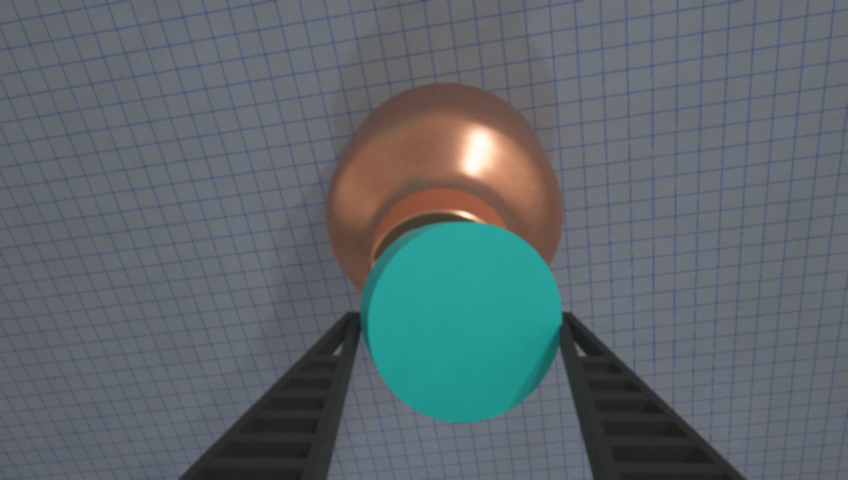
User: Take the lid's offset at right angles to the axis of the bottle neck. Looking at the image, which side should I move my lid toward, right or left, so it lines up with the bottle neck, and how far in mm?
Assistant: Left, 2 mm
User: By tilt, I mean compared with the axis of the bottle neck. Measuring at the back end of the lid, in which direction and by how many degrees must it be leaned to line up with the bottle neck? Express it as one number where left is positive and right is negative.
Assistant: +13.9°
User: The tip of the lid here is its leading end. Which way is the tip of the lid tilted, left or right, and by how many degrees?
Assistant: Left, 13.9 degrees
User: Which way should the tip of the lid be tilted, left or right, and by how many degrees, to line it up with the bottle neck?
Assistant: Right, 13.9 degrees
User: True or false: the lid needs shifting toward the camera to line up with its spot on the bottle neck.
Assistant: True
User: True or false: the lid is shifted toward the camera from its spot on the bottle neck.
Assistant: False
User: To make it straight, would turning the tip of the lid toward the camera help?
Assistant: Yes
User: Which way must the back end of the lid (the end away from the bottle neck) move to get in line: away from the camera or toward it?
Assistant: Away from the camera
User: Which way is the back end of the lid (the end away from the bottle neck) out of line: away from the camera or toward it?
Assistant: Toward it
